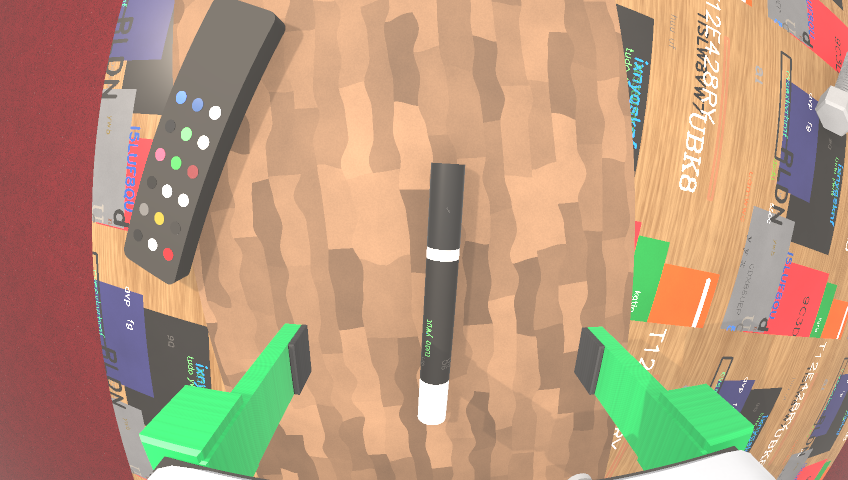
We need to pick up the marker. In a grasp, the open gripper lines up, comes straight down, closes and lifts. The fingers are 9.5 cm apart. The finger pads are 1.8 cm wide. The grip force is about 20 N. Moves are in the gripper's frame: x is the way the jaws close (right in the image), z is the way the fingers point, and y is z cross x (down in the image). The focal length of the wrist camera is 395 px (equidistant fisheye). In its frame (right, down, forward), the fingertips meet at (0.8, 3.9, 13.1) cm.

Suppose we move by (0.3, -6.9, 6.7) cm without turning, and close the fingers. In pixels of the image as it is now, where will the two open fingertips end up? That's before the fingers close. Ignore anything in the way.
(349, 150) and (545, 156)

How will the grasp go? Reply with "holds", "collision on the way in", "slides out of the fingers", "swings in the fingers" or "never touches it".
holds

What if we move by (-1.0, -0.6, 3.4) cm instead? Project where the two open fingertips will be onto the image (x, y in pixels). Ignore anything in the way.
(306, 298) and (529, 303)

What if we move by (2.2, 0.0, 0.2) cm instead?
(371, 349) and (626, 344)

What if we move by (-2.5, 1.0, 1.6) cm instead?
(262, 349) and (499, 358)

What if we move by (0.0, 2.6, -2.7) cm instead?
(297, 455) and (590, 452)

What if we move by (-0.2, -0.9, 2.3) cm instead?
(319, 301) and (556, 304)

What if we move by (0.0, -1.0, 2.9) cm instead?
(326, 295) and (556, 298)

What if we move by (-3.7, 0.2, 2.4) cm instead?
(242, 320) and (468, 330)
